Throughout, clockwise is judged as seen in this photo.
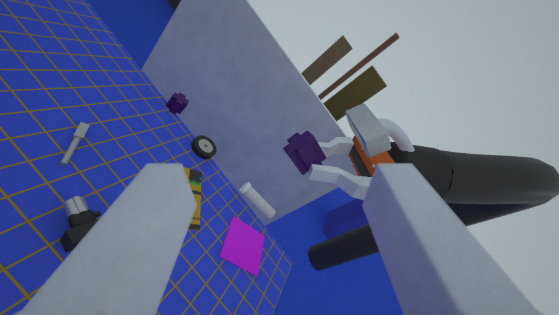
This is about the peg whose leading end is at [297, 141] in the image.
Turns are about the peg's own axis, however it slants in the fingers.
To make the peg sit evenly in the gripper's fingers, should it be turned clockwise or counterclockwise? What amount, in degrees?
clockwise, 18°
